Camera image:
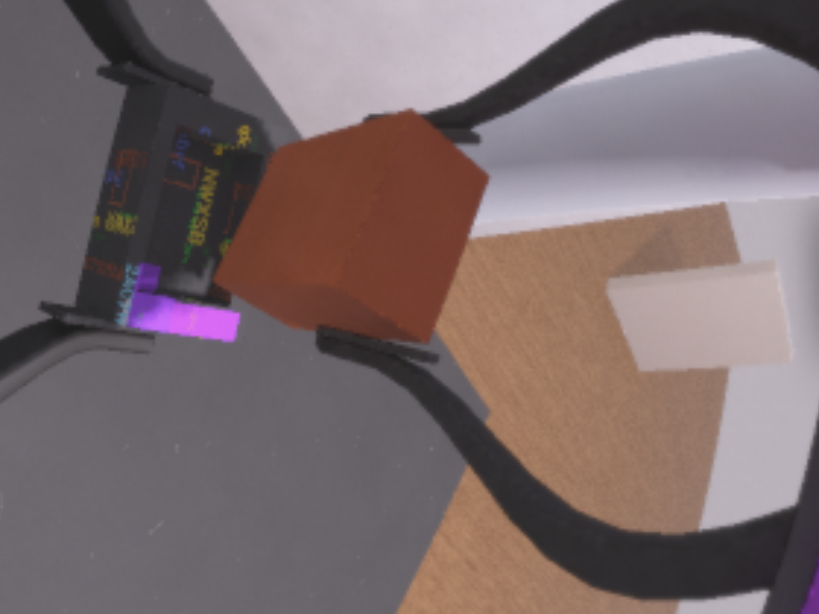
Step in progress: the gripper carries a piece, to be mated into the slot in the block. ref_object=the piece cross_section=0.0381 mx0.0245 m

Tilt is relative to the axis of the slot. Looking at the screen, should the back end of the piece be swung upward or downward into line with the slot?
downward

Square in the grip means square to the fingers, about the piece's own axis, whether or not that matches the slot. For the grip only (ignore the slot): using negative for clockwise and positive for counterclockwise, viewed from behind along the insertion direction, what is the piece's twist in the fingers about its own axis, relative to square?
-18°

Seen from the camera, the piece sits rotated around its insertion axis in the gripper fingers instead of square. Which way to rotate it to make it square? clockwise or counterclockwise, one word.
counterclockwise

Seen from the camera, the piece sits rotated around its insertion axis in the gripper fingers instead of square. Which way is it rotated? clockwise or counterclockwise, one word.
clockwise

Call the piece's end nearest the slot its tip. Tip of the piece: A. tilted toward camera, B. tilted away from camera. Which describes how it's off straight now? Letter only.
B

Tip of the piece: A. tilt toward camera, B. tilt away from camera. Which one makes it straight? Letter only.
A

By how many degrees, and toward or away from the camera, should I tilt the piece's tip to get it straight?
12 degrees, toward the camera.

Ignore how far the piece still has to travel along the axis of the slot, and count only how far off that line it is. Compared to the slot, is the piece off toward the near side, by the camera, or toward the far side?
Toward the far side, 10.8 mm.

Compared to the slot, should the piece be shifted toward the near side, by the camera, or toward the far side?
Toward the near side, 10.8 mm.

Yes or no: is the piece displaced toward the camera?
No

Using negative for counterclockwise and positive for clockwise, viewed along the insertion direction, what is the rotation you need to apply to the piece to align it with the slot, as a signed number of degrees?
-18°
